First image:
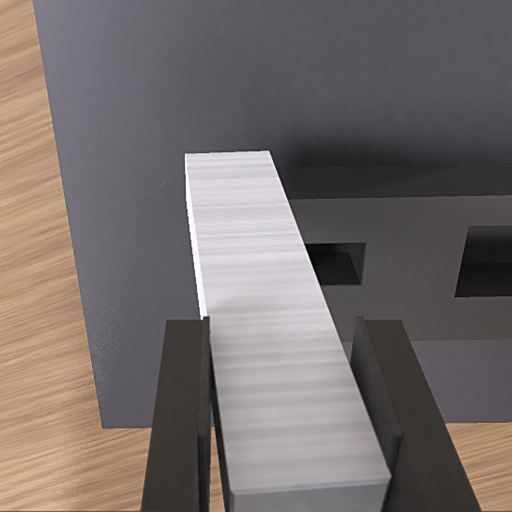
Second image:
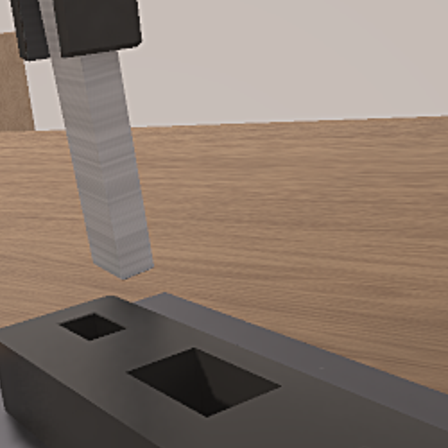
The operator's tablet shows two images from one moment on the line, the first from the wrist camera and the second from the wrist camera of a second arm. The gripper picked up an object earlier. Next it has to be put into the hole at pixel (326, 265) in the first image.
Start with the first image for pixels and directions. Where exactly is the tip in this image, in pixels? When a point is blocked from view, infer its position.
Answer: (226, 175)

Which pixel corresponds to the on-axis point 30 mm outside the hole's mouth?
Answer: (348, 344)

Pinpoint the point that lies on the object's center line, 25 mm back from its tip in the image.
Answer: (243, 246)

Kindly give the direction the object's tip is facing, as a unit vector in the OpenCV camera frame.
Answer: [-0.10, -0.64, 0.76]

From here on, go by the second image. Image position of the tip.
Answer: (123, 266)

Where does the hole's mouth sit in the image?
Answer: (92, 325)

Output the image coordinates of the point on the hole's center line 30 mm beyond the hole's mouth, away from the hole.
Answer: (72, 194)

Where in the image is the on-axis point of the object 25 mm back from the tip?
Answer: (105, 173)

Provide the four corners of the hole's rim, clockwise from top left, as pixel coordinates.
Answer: (58, 323), (94, 312), (128, 327), (90, 340)

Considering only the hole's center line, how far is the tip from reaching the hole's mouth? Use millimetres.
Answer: 4.8 mm

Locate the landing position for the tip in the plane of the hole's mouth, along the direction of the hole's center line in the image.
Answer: (125, 284)

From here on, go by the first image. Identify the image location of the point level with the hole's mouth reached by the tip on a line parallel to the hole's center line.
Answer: (226, 167)

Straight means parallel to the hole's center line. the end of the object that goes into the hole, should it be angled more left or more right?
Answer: right

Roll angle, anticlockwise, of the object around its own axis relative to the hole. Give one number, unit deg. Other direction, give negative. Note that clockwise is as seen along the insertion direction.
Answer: -1

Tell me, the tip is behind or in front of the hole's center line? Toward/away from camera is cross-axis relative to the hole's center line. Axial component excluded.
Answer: In front

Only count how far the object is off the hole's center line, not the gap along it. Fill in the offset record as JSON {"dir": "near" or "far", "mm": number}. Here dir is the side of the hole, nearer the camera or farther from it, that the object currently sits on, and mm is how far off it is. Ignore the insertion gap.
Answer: {"dir": "near", "mm": 24.4}

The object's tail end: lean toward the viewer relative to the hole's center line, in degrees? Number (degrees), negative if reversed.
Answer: -7

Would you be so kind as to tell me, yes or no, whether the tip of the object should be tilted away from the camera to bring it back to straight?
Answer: Yes
